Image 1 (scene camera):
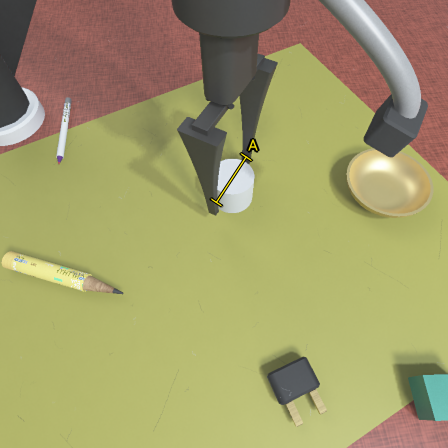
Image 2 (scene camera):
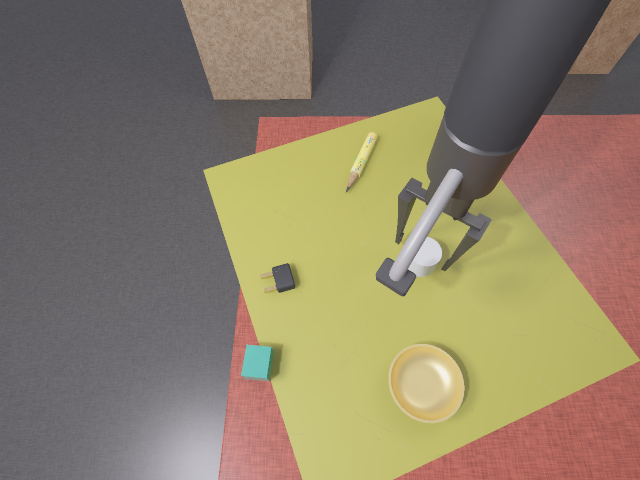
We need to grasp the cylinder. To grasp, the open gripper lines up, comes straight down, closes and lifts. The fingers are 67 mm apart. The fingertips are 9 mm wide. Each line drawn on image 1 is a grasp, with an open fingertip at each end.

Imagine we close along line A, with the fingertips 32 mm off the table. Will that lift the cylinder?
Yes
